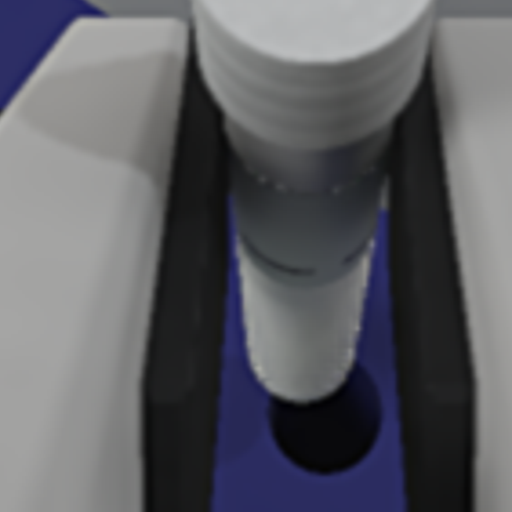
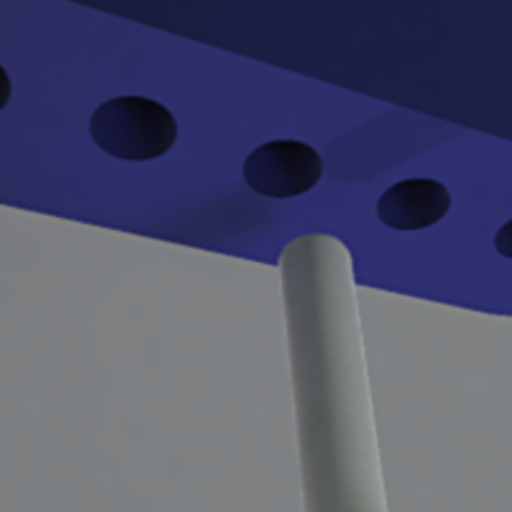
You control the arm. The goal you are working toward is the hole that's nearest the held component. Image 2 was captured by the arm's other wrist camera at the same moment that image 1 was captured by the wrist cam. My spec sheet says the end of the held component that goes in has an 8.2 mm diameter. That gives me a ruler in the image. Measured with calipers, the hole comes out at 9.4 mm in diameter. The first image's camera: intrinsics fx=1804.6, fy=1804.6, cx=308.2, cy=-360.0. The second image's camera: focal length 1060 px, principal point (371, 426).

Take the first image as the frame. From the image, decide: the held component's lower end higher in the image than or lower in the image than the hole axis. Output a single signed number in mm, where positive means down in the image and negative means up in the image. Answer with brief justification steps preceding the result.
Tip at (301, 345), hole at (325, 412)
Gap along the axis ≈ 10.9 mm
Pushed straight in, it lands at (301, 370)
Its miss has a component of 41.9 px up in the image
Scale that way ≈ 13.09 px/mm
Offset = 41.9 / 13.09 = 3.2 mm
Answer: -3.2
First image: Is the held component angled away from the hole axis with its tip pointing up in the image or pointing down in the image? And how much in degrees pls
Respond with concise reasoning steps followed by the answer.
Tip at (301, 345)
50 mm back along its center line: (307, 171)
If it were straight, that would be at (298, 172)
The difference has a component of 1.2 px up in the image
At about 18.85 px/mm, that's 1.2 / 18.85 = 0.1 mm
Its tail end leans asin(0.1 / 50) = 0° that way
Answer: 0 deg
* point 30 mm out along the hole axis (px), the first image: (328, 343)
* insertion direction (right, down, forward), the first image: [0.00, 0.52, 0.85]
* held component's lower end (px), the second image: (313, 255)
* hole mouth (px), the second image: (282, 169)
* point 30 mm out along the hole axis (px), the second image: (309, 383)
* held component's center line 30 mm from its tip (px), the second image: (342, 488)
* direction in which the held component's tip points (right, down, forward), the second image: [-0.12, -0.85, 0.51]
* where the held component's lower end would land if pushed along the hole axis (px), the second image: (303, 185)
